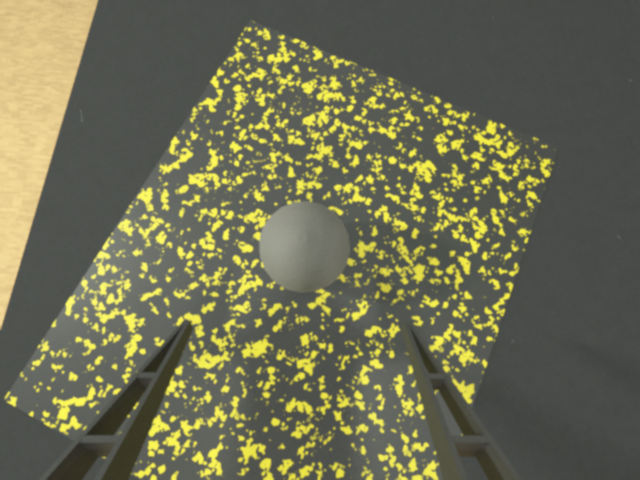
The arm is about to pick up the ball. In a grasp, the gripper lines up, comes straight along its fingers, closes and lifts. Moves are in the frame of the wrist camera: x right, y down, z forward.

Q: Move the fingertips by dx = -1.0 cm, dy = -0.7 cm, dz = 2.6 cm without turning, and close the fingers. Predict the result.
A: The fingers miss it, and close on air.

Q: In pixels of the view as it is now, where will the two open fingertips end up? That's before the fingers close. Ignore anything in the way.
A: (197, 299) and (372, 300)

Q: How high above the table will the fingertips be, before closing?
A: 4.5 cm
